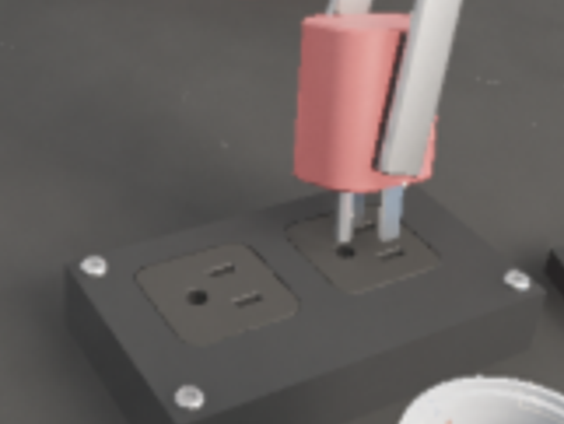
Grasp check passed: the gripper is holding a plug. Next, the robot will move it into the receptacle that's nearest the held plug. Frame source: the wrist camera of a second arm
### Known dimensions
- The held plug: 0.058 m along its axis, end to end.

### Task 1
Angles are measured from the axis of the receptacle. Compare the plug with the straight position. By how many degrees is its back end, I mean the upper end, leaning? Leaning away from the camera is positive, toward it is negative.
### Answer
+17°
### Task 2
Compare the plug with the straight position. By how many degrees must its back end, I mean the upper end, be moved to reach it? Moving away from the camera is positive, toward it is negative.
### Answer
-17°
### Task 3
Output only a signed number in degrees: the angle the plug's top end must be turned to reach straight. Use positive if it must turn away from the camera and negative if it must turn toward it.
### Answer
-17
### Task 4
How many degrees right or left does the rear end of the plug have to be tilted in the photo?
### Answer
5° right.
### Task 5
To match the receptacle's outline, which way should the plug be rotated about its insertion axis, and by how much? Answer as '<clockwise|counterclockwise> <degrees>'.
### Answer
clockwise 9
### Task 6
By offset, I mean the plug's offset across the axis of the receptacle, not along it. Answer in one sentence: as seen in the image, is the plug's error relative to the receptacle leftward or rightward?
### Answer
Its error is leftward.
